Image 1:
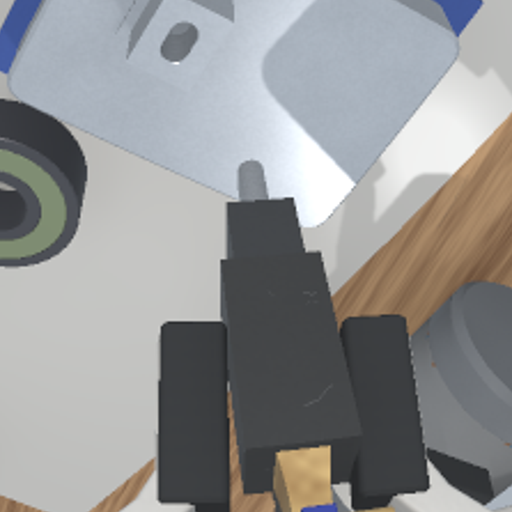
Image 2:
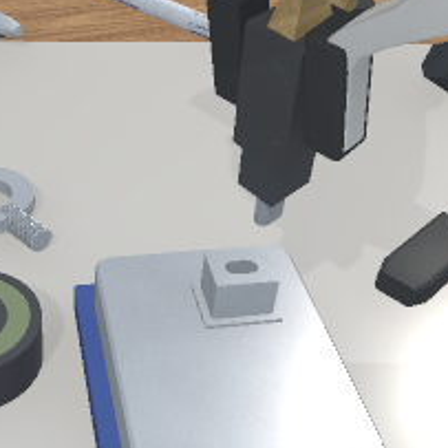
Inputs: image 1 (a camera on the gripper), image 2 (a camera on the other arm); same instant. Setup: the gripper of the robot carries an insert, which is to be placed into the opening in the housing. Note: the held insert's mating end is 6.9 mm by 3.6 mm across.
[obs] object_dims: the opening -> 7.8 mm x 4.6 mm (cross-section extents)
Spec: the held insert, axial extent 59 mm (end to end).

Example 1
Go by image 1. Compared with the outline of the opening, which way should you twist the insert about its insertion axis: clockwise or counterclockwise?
Twist it clockwise.
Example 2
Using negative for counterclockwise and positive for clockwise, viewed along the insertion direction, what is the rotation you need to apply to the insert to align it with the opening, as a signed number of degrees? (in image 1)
+31°
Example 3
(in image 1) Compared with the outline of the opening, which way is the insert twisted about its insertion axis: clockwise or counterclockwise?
It's twisted counterclockwise.
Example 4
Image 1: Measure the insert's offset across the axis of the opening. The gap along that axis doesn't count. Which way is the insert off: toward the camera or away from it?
Away from the camera, 7.8 mm.
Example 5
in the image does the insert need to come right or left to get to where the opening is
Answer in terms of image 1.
left
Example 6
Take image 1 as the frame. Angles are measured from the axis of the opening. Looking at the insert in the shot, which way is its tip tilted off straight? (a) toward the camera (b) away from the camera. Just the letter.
a
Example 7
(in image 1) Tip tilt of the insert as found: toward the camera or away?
As found, the tip is tilted 8° toward the camera.
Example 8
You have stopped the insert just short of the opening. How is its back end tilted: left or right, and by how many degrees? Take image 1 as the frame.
Right, 5°
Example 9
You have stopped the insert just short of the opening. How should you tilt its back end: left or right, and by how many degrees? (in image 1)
Left, 5°
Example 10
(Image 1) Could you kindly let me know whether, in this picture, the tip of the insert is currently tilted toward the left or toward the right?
The tip is tilted toward the left.
